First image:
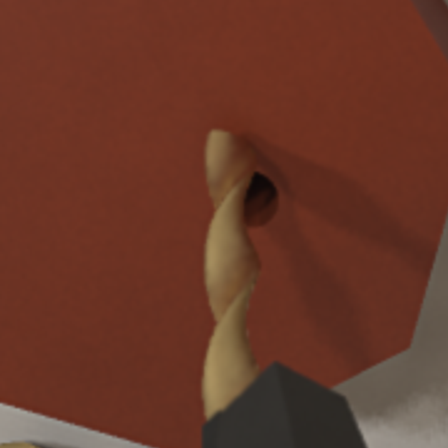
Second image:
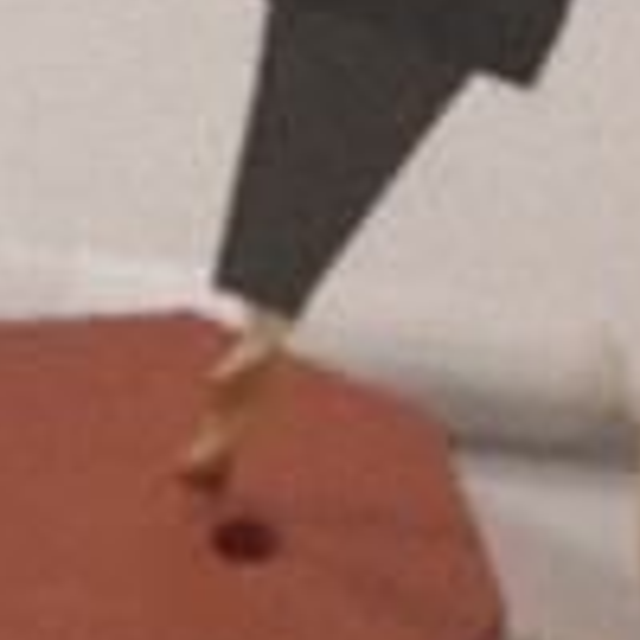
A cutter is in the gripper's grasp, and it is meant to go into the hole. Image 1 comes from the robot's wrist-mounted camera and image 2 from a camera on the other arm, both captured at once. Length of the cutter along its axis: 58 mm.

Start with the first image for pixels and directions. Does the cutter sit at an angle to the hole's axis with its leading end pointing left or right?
Left

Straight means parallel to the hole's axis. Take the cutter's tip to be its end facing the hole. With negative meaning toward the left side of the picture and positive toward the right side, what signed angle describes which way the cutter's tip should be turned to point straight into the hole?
+8.4°

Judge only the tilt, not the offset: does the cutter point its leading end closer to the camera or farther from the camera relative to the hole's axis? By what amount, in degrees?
Closer, 17.4°

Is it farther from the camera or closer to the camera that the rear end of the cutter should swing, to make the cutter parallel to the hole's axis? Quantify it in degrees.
Closer, 17.4°

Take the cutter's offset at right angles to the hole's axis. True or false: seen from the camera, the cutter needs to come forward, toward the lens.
False

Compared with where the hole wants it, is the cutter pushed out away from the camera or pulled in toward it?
Pulled in

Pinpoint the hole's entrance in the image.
(248, 199)

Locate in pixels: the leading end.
(231, 143)

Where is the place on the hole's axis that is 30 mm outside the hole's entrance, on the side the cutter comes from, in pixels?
(219, 372)

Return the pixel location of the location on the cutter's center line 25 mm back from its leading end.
(233, 356)

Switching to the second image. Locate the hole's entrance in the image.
(246, 540)

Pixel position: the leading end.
(197, 481)

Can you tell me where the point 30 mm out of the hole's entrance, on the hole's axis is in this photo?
(263, 238)

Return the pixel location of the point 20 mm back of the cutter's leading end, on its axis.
(259, 335)

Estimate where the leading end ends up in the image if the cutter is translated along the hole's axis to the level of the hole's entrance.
(196, 498)

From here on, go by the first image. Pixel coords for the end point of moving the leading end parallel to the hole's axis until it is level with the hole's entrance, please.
(232, 136)

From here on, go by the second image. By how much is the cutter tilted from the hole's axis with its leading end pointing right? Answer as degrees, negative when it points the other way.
-12.8

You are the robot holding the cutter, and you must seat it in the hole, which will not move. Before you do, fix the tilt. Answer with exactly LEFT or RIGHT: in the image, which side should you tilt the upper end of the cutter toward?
LEFT

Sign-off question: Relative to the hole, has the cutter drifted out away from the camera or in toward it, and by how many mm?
Out away from the camera, 5.2 mm

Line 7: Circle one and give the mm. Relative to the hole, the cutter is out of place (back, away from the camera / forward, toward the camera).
Back, away from the camera, 5.2 mm
